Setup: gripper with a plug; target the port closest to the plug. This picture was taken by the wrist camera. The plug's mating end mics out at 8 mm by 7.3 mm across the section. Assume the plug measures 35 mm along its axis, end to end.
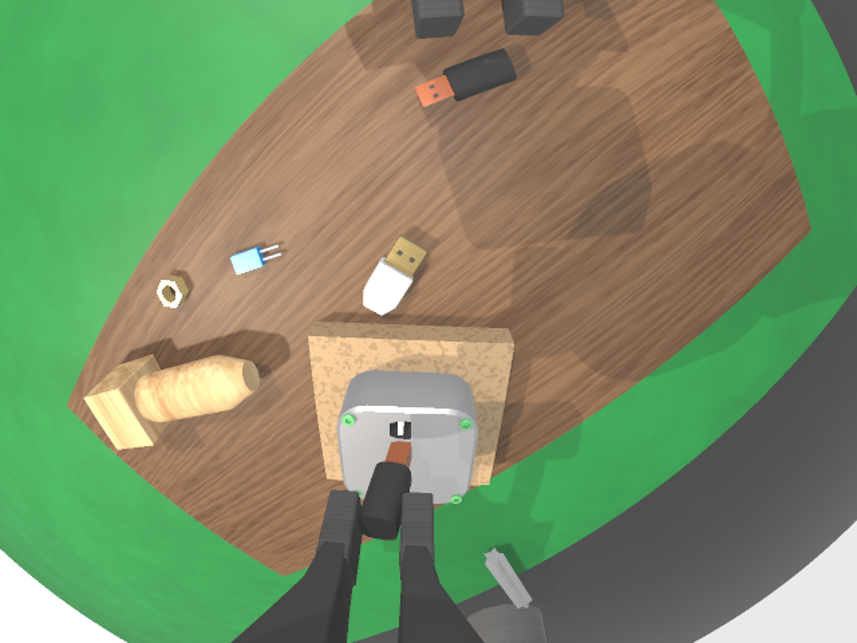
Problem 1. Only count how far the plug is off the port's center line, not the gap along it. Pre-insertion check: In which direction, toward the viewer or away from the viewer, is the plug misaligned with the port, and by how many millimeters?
Away from the viewer, 1.9 mm
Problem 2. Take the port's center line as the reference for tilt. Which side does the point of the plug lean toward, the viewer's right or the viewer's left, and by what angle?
The viewer's right, 9°
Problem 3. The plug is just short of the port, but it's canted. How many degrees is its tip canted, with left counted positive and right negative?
-9°
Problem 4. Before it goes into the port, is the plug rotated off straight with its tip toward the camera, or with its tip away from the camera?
It's rotated with its tip toward the camera.
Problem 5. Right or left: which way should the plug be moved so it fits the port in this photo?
left
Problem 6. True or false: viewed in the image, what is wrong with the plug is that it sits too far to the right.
True
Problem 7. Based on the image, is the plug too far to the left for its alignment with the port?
No
